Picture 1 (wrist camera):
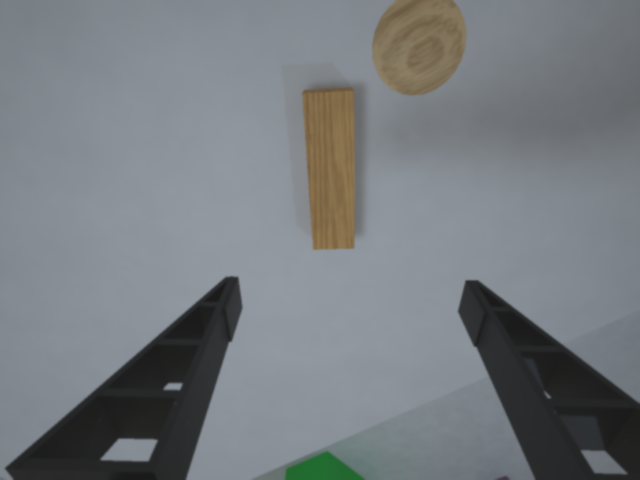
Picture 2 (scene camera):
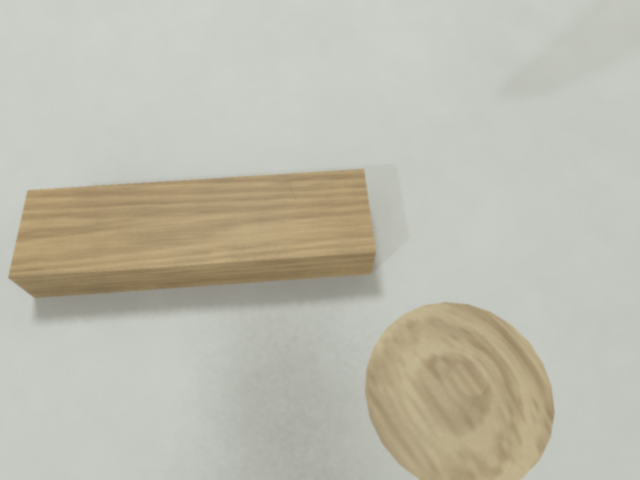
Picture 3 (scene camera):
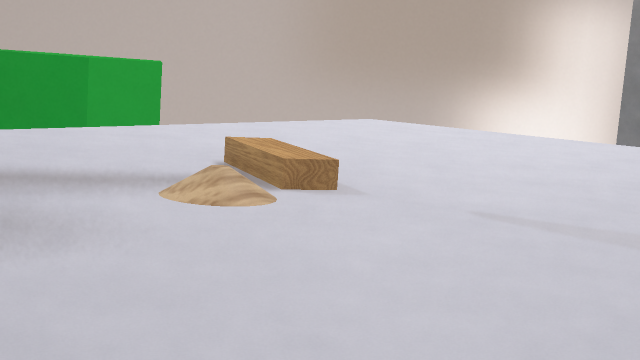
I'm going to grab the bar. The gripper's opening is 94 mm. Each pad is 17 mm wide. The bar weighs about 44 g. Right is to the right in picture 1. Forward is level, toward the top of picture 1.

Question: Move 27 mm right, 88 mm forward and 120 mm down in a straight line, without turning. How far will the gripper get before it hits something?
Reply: All the way
